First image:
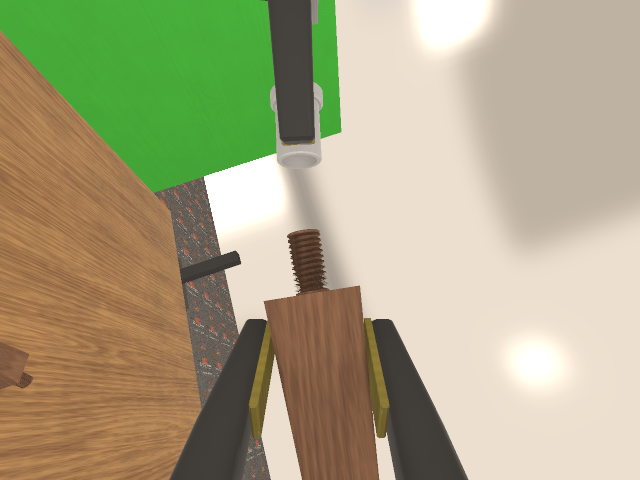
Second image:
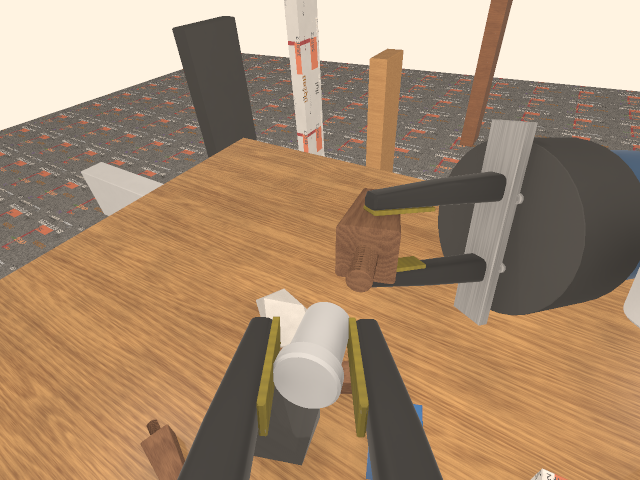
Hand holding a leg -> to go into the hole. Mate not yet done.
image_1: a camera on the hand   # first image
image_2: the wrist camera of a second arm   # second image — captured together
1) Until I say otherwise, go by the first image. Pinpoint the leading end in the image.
[303, 232]

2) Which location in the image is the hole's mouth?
[299, 161]

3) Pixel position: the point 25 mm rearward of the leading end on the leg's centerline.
[316, 319]

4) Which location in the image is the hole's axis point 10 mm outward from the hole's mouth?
[300, 191]

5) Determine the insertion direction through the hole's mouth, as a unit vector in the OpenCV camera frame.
[-0.05, -0.99, 0.16]

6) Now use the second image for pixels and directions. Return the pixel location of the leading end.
[358, 281]

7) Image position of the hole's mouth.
[327, 321]

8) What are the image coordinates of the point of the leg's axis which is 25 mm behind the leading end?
[368, 245]

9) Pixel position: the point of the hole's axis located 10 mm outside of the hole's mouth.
[335, 302]

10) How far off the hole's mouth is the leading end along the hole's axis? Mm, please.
24 mm

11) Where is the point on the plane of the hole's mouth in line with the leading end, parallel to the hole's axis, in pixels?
[346, 323]

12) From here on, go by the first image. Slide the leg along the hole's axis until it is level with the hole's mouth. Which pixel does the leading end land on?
[299, 154]

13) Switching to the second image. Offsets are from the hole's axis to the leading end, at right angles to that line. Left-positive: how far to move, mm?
5 mm

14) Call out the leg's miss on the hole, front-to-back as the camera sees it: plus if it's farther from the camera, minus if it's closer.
-2 mm

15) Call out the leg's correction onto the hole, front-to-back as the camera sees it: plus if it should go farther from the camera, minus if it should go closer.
+2 mm

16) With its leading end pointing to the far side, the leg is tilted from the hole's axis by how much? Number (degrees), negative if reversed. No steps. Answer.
6

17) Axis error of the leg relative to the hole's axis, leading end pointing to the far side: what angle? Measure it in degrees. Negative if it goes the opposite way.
6

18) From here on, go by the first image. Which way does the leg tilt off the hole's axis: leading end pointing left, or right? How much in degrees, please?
6° left

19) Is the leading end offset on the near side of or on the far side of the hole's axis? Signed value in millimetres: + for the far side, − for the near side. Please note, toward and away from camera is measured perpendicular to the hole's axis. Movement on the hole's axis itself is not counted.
-6

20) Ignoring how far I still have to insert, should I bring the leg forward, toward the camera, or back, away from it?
I should bring it back.
